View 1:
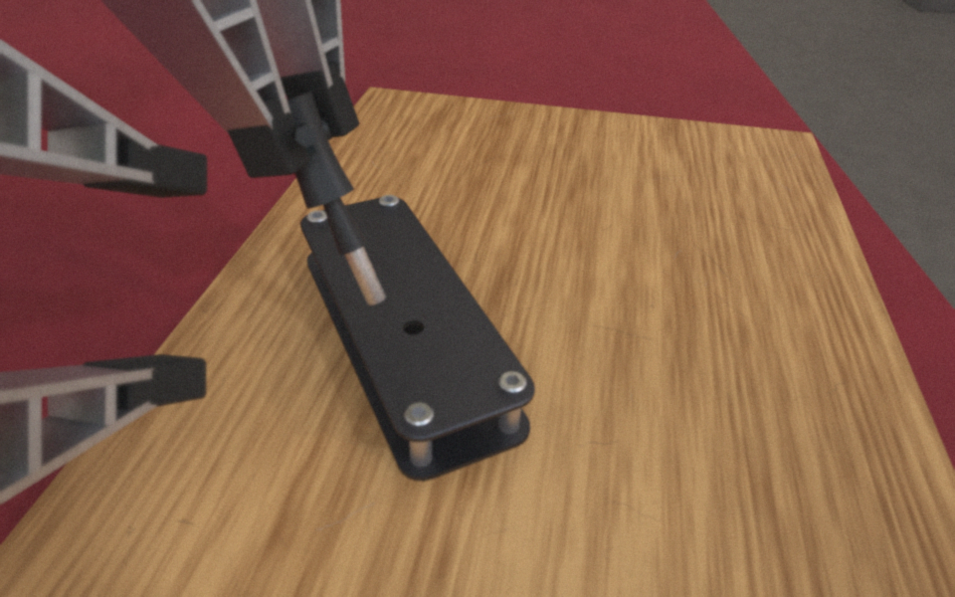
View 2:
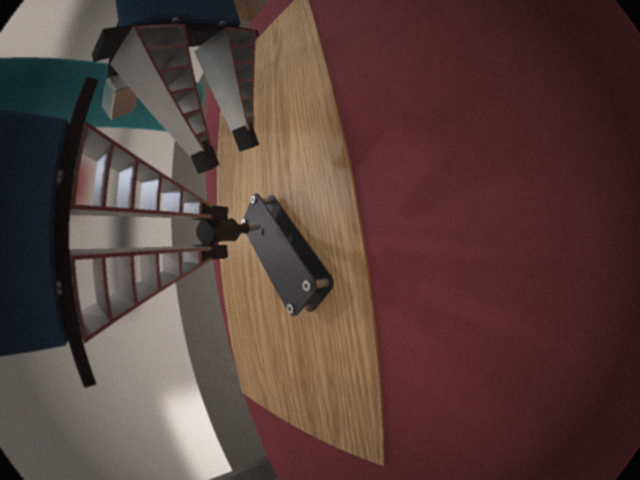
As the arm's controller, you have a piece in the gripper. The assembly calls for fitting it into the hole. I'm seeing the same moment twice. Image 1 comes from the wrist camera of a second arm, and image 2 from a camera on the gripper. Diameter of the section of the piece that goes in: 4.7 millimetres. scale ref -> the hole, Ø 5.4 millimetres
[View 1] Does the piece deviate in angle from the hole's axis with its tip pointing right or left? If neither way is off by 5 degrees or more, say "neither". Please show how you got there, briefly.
Tip at (376, 300)
30 mm back along its center line: (324, 184)
If it were straight, that would be at (366, 192)
The difference has a component of 43.8 px left
At about 4.67 px/mm, that's 43.8 / 4.67 = 9.4 mm
Its back end leans asin(9.4 / 30) = 18° that way, so its tip points right
=> Right

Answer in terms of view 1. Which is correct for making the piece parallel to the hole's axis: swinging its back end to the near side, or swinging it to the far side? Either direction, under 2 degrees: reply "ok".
Near side
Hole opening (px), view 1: (413, 327)
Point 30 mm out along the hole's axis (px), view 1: (408, 227)
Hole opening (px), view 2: (263, 232)
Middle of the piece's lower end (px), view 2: (258, 226)
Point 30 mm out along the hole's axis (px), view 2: (224, 231)
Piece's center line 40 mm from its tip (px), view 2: (216, 231)
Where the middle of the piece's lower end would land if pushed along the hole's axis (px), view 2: (269, 227)
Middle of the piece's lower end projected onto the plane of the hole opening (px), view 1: (379, 327)
